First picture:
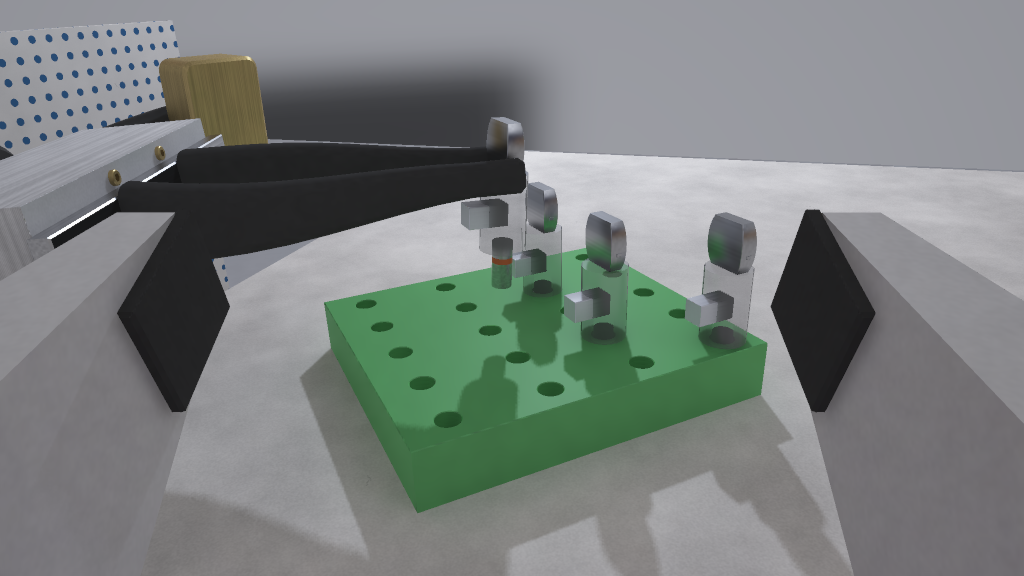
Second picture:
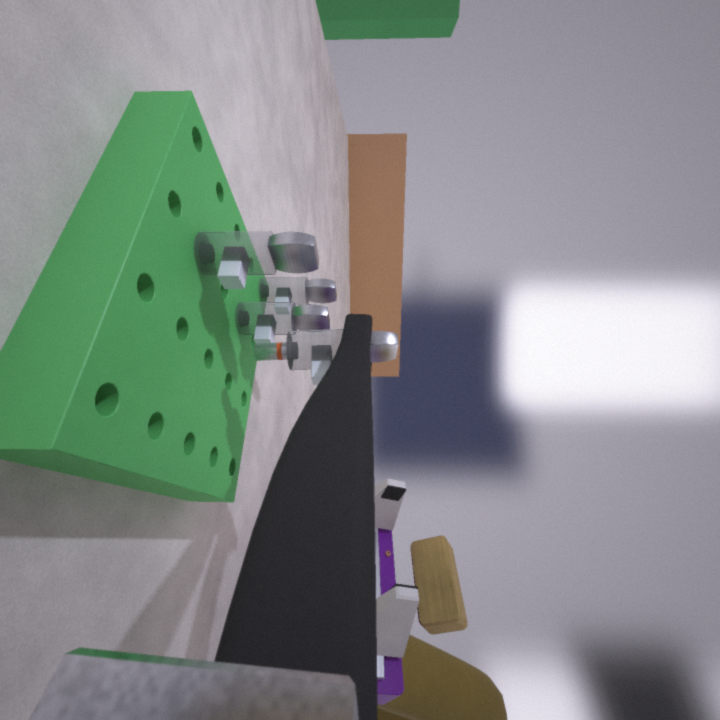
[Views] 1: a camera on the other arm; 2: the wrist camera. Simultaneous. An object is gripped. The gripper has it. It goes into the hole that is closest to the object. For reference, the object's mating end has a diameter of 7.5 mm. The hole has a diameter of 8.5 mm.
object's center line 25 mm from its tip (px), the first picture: x=503, y=220
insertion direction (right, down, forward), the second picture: [-1.00, -0.01, 0.03]
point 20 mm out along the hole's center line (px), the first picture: x=487, y=281
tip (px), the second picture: x=256, y=352
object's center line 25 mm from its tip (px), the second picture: x=315, y=349
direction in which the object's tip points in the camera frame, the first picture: [-0.03, 0.92, 0.39]
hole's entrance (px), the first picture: x=490, y=330
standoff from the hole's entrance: 18.3 mm
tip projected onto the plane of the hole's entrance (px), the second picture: x=213, y=351
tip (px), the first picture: x=501, y=285
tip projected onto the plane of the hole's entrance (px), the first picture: x=503, y=329
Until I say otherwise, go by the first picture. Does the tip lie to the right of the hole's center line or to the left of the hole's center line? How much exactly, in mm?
5.0 mm right
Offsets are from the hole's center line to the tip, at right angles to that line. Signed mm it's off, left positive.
-5.0 mm
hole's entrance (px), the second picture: x=209, y=359
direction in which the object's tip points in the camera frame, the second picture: [-1.00, 0.04, -0.01]
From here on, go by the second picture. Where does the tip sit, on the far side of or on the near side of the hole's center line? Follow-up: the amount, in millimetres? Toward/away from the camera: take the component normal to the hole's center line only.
3.9 mm to the far side
